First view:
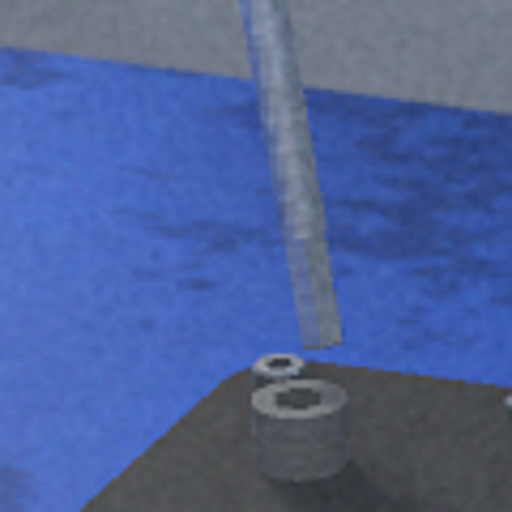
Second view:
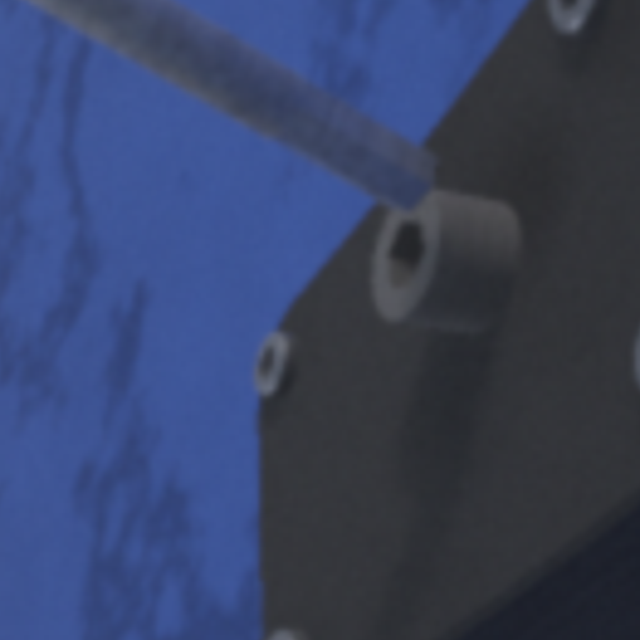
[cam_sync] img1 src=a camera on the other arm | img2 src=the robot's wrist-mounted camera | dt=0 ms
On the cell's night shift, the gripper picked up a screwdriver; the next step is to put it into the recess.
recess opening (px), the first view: (299, 398)
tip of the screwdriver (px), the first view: (324, 346)
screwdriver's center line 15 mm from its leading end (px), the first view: (295, 180)
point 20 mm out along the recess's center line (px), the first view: (291, 182)
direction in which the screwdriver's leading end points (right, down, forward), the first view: [0.16, 0.98, 0.13]
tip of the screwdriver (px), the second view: (419, 185)
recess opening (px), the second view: (405, 253)
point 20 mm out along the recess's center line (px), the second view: (108, 193)
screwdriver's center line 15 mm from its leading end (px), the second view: (214, 66)
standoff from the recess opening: 2 mm
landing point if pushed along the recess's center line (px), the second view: (454, 192)
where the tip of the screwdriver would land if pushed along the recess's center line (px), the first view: (325, 371)

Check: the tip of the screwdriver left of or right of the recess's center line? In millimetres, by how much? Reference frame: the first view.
2 mm right

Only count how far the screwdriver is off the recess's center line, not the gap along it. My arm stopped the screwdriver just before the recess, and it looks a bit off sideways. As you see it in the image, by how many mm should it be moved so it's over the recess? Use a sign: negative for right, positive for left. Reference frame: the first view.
+2 mm

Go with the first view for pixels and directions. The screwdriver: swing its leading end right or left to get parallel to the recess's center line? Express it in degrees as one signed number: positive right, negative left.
-7.8

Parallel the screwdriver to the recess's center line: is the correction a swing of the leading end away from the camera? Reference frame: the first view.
yes

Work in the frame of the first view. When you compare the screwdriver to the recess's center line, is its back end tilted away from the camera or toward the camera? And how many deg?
14.2° away

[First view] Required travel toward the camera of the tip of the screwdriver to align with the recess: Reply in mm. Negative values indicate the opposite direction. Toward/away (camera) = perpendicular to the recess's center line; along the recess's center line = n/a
6

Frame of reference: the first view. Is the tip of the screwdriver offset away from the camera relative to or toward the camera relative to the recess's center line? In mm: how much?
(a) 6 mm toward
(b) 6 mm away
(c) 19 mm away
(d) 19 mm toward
b

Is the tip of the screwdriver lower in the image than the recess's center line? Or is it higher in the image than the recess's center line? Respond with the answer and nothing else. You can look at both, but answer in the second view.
higher
